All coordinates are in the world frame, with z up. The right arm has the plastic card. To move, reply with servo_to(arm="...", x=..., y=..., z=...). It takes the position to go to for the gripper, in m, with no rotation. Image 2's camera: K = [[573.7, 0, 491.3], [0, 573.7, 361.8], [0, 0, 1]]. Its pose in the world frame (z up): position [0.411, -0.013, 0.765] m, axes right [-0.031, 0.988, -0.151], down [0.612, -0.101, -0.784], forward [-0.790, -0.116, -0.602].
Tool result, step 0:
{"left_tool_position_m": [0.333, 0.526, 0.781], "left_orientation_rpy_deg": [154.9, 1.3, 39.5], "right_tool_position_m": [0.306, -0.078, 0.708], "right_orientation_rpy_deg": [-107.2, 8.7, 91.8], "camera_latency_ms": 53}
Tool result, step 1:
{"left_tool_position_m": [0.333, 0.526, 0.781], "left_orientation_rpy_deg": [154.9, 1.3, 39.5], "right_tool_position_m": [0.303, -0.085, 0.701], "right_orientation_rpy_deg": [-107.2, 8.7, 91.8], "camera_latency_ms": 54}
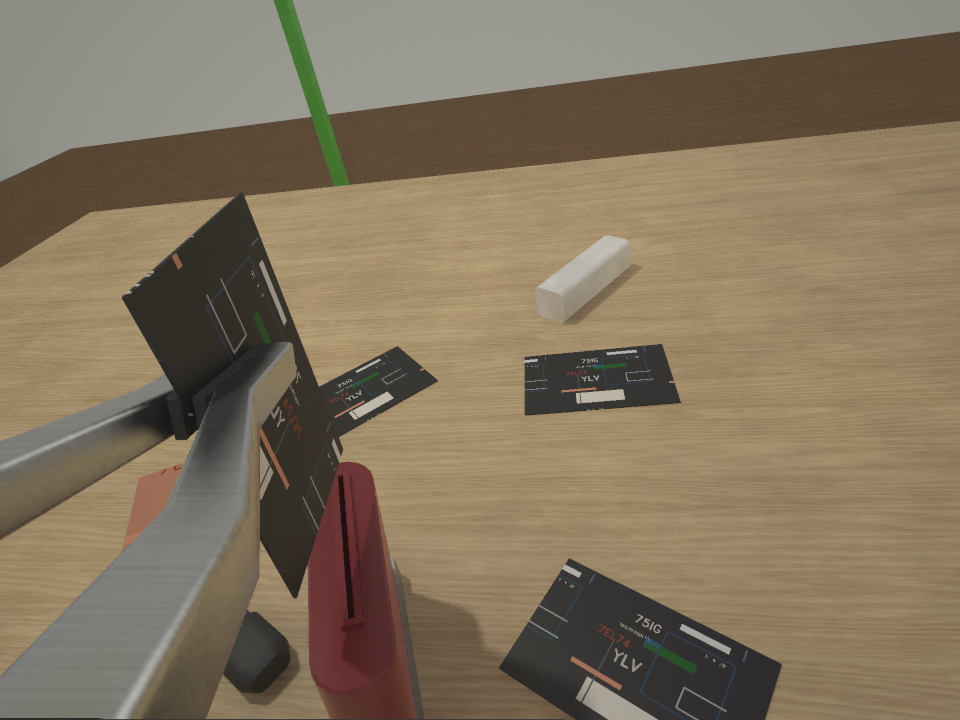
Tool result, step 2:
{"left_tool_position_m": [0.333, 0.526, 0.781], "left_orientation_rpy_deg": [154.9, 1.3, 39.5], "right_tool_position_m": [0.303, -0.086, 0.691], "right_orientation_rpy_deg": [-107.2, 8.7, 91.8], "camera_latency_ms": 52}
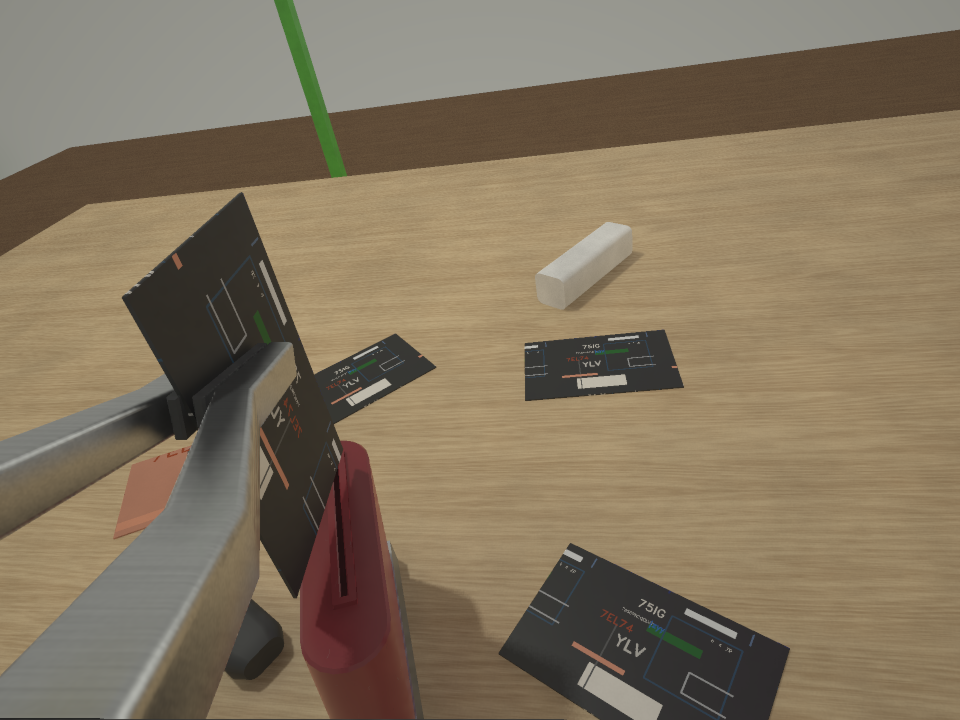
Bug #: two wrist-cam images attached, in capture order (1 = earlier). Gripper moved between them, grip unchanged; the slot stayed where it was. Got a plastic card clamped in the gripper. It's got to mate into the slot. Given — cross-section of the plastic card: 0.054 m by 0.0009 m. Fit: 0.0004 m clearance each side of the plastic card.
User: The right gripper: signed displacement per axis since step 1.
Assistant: [0.000, -0.001, -0.010]
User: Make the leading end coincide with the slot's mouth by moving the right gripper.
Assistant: servo_to(arm="right", x=0.299, y=-0.084, z=0.684)
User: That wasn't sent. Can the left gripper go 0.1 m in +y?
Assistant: servo_to(arm="left", x=0.333, y=0.626, z=0.781)
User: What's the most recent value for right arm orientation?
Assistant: [-107.2, 8.7, 91.8]
